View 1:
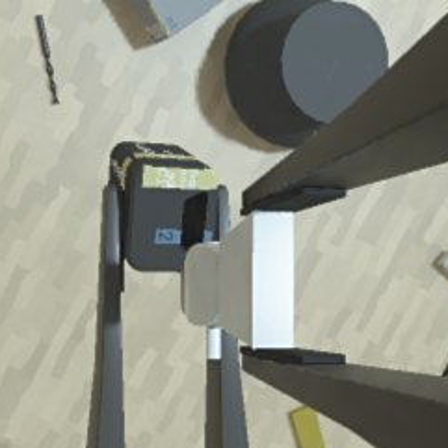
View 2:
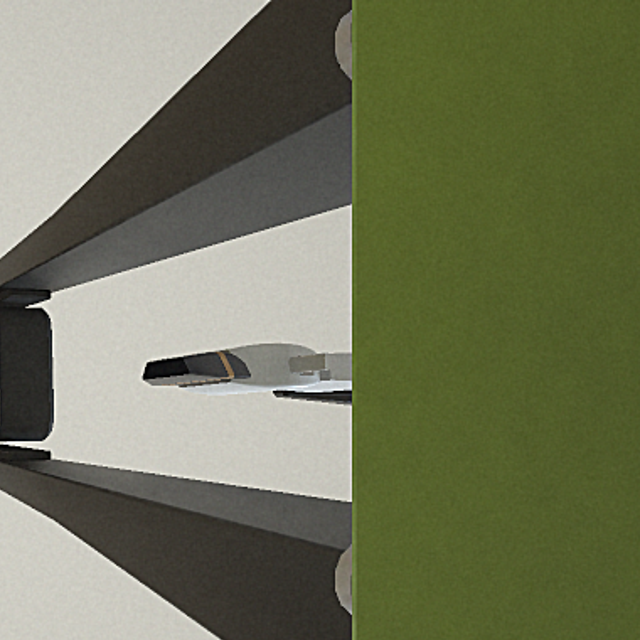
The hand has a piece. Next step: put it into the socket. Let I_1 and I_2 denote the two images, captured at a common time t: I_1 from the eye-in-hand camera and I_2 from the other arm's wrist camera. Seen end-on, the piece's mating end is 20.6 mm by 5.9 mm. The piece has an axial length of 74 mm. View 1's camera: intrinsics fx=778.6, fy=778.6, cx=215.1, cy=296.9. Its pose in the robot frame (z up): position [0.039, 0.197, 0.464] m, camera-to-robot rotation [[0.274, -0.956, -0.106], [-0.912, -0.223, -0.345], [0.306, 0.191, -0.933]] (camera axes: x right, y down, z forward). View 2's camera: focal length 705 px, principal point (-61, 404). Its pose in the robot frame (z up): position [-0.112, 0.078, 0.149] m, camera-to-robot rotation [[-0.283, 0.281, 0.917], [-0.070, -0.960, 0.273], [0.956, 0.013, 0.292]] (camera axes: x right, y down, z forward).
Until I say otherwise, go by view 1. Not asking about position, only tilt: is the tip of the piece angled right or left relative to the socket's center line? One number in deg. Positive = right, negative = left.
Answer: -1
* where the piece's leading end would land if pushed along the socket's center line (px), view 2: (48, 368)
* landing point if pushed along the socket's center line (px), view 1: (166, 261)
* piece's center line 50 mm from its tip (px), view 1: (238, 282)
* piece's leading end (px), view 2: (164, 368)
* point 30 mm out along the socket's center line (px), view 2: (154, 406)
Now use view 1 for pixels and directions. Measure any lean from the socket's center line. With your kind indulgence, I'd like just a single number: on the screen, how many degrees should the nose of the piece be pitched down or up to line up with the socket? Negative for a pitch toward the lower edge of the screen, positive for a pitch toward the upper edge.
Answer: +20°
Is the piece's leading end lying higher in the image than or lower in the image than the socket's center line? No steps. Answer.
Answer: lower
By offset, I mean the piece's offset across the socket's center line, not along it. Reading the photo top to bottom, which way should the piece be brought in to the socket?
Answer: Toward the top
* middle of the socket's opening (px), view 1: (193, 225)
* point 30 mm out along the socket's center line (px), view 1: (219, 251)
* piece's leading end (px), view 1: (186, 287)
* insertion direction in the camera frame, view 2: [-0.99, 0.01, -0.14]
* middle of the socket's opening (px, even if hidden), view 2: (33, 408)
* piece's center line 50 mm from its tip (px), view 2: (305, 371)
